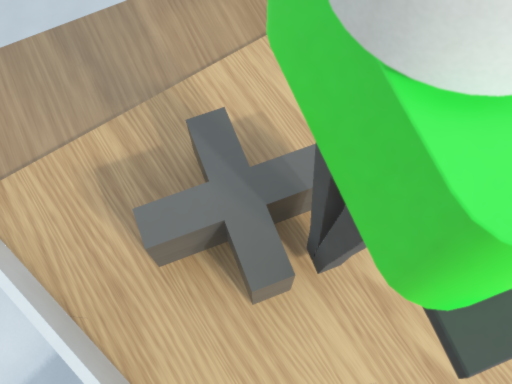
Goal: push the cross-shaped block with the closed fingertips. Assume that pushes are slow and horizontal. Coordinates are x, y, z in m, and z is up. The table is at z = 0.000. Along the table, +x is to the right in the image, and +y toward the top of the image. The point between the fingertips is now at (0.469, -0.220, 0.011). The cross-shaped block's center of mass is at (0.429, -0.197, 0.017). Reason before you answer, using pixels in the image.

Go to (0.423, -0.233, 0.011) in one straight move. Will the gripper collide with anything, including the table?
Path of the gripper's tip: (323, 256) to (225, 284)
Height above the table: 0.011 m to 0.011 m
After 0.013 m, a finger hits the cross-shaped block at (286, 254).
Answer: Yes.
